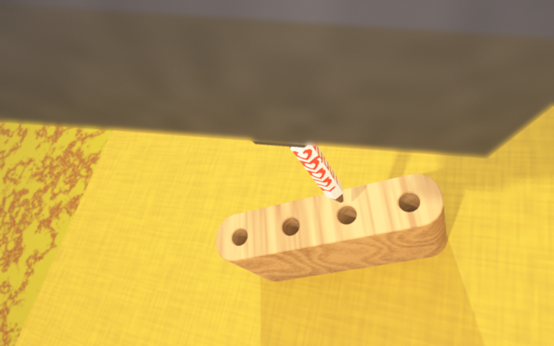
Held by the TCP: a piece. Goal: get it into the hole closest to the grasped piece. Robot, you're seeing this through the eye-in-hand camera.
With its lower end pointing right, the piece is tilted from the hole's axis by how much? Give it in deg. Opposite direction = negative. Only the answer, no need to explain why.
0
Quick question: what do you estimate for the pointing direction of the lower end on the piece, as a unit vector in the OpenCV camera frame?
[0.39, 0.43, 0.82]
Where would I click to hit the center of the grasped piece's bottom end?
(343, 203)
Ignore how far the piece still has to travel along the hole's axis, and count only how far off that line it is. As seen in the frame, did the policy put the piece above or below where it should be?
Above
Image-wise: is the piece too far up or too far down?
Too far up
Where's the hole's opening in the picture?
(346, 214)
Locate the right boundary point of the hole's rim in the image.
(356, 213)
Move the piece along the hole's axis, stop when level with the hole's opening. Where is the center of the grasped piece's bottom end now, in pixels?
(348, 211)
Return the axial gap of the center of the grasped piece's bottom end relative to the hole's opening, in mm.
10.6 mm
